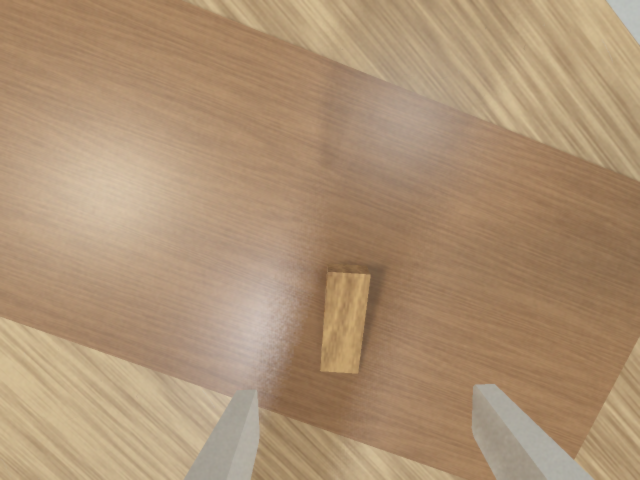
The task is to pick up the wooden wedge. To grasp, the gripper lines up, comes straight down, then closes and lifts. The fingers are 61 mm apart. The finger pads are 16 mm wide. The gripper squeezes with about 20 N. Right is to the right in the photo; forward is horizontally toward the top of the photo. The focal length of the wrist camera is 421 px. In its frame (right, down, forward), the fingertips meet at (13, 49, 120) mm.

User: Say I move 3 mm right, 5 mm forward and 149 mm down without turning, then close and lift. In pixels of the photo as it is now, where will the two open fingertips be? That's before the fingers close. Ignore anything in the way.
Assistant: (298, 270) and (394, 268)

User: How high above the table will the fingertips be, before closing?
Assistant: 13 mm

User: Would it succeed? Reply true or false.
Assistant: true
